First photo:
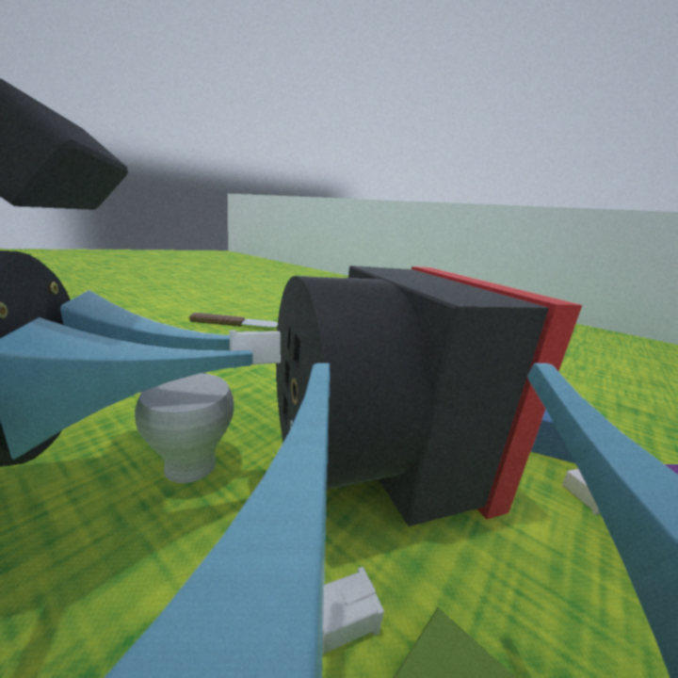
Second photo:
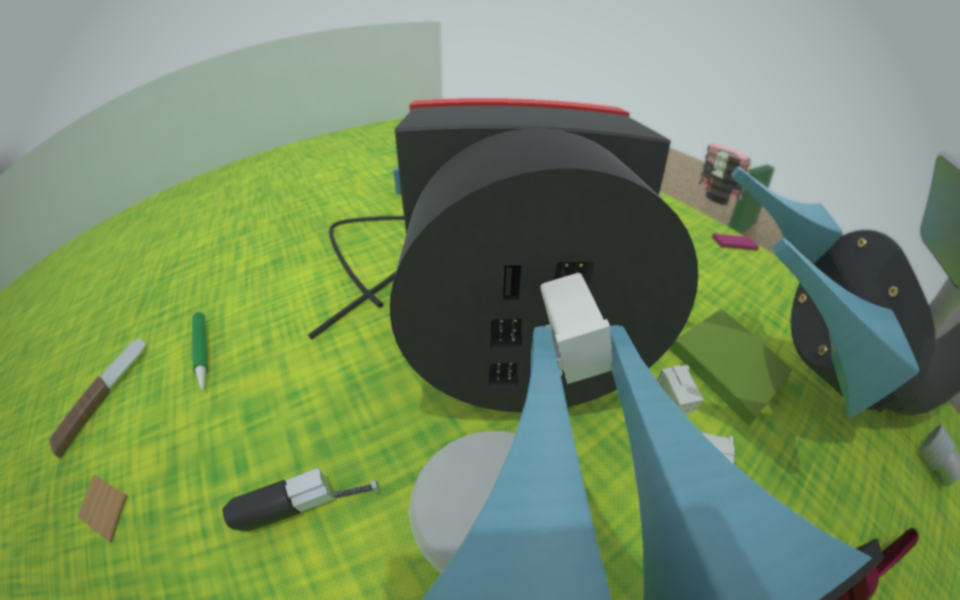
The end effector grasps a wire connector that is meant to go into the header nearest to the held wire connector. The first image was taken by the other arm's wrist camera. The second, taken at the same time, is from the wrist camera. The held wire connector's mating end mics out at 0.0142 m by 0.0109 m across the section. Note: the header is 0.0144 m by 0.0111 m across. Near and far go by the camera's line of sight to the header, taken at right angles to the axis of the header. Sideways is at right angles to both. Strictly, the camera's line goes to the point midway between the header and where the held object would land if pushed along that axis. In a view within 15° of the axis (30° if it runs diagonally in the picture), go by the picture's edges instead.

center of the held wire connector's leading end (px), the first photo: [278, 346]
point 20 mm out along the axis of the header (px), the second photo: [590, 332]
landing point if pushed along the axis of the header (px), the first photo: [294, 346]
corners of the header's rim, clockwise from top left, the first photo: [294, 332], [300, 340], [298, 370], [293, 360]
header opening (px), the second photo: [572, 282]
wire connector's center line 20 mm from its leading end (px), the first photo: [232, 348]
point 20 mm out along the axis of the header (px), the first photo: [251, 353]

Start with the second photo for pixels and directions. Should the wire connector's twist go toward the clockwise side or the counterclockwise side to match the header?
clockwise
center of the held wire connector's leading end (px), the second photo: [564, 298]
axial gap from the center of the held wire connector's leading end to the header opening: 8 mm

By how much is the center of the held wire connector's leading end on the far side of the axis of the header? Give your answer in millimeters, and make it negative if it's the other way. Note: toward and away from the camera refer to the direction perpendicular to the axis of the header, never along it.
-2

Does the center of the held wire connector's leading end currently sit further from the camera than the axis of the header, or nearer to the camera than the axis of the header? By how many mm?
nearer, 2 mm

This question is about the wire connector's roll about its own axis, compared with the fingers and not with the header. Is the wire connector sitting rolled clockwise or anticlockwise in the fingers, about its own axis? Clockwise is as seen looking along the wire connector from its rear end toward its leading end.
anticlockwise
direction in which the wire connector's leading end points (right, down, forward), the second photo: [-0.08, -0.63, 0.77]
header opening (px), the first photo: [296, 351]

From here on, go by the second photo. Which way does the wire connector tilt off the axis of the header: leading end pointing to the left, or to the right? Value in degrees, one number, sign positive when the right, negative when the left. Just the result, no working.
-3

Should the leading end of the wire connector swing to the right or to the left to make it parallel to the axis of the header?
right
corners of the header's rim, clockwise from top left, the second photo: [556, 261], [595, 261], [586, 301], [550, 302]
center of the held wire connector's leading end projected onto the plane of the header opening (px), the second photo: [558, 280]
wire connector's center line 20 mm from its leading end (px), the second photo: [586, 354]
